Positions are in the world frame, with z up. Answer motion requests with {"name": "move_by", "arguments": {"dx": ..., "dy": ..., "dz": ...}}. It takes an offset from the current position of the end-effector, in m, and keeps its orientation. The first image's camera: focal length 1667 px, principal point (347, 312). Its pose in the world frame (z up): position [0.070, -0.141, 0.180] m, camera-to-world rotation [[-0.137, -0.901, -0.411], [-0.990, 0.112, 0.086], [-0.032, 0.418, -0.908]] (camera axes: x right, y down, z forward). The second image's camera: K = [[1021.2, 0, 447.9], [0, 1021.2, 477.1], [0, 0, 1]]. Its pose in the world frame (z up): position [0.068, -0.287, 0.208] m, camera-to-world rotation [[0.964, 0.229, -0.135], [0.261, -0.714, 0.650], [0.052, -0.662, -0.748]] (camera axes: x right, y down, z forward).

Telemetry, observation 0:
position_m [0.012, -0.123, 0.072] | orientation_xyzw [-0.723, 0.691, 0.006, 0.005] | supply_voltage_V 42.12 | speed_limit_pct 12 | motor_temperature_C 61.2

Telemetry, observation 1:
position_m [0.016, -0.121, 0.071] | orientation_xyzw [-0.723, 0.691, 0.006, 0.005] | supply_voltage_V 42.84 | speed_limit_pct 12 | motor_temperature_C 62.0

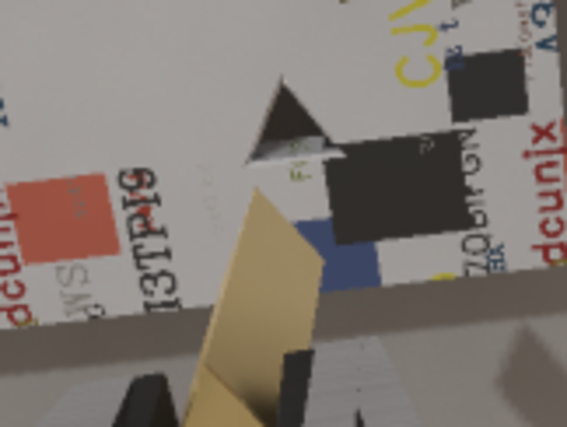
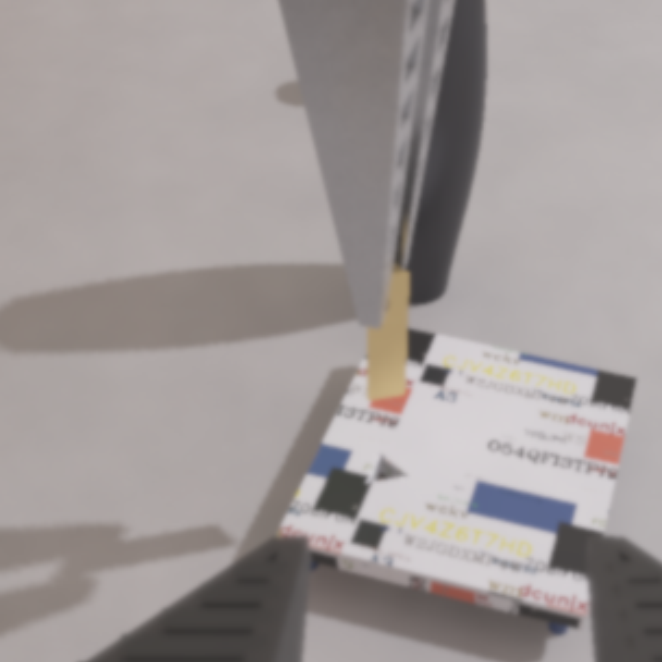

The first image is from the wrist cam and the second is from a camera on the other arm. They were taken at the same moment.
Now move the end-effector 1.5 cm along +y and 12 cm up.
{"name": "move_by", "arguments": {"dx": 0.000, "dy": 0.015, "dz": 0.120}}
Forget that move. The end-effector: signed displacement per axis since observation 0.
[0.004, 0.002, -0.001]
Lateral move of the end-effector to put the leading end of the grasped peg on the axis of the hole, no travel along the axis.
{"name": "move_by", "arguments": {"dx": 0.001, "dy": 0.000, "dz": 0.000}}
